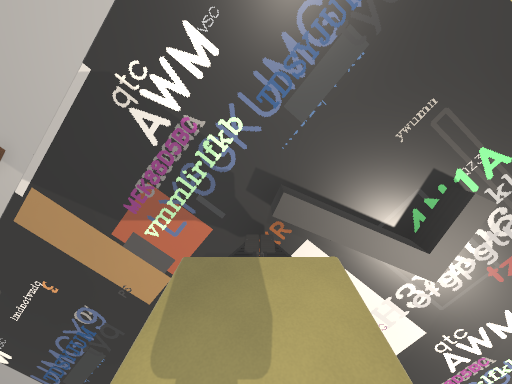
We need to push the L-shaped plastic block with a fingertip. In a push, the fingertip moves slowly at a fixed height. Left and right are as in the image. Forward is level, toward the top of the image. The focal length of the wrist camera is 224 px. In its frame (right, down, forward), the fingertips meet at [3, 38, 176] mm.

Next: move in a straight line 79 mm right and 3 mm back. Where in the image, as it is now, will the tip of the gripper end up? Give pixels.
[360, 244]

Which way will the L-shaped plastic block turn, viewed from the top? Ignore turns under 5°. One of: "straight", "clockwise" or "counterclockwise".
straight
